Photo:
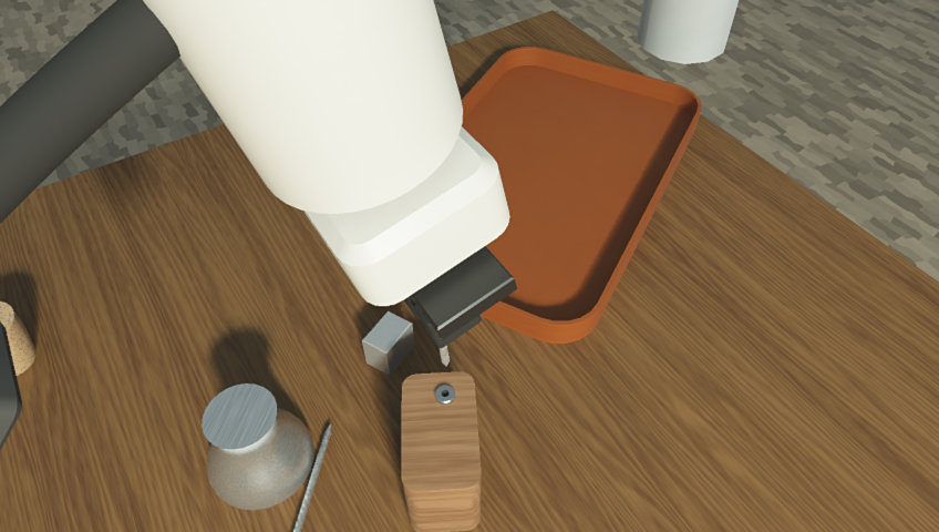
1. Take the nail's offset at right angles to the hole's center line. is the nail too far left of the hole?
no

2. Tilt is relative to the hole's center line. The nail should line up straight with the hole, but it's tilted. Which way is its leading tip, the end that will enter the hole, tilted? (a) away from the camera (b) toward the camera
a

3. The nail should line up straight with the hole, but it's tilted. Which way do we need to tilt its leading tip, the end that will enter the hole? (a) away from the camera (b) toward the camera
b

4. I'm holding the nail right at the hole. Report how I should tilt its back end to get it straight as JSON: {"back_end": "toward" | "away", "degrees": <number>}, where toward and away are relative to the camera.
{"back_end": "away", "degrees": 8}

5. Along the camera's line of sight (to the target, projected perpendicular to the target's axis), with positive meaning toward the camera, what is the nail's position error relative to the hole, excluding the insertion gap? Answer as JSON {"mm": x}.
{"mm": 4.5}

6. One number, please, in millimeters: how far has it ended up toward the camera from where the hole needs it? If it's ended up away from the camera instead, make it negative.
+4.5 mm

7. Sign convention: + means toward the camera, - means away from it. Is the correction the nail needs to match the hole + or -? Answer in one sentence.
The correction is -.
